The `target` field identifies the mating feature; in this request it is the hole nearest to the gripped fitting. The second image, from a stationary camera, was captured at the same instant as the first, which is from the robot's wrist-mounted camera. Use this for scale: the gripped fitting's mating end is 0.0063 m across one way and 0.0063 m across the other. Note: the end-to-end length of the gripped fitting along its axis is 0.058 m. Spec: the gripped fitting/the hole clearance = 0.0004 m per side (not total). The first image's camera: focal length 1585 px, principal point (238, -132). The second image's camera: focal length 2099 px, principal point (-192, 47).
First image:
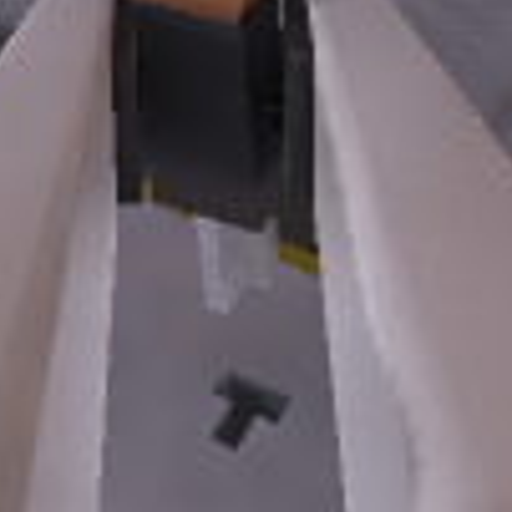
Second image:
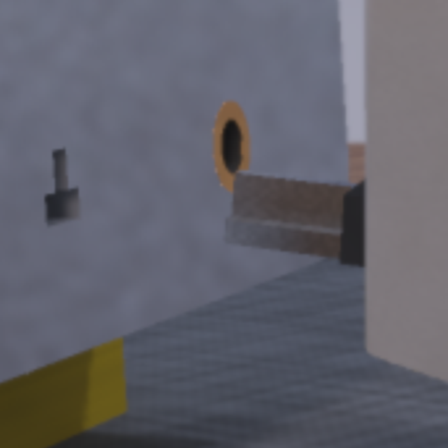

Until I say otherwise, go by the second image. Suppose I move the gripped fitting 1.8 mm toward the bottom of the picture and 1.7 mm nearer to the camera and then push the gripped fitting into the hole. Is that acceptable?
Not yet. That move goes the wrong way. Tilt the gripped fitting's rear end 7 degrees toward the top of the picture and 9 degrees nearer to the camera, pivoting on its tip. Turn it 3 degrees clockwise, as seen from its rear end. Move the gripped fitting 1.8 mm toward the top of the picture and 1.7 mm nearer to the camera. Then guide it straight in.
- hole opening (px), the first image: (241, 412)
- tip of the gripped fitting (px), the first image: (232, 287)
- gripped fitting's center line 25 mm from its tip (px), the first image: (209, 63)
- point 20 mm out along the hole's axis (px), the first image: (235, 293)
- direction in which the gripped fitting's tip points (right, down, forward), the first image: [0.07, 0.86, 0.51]
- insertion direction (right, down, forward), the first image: [0.03, 0.74, 0.67]
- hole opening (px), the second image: (61, 186)
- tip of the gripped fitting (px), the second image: (234, 203)
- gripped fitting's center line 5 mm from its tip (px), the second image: (288, 210)
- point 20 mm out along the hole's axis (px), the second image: (255, 184)
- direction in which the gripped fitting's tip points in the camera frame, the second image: [-0.89, -0.09, 0.44]
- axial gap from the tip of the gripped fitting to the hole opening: 17.2 mm
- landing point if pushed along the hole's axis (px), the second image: (70, 204)
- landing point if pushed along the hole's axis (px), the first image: (237, 389)
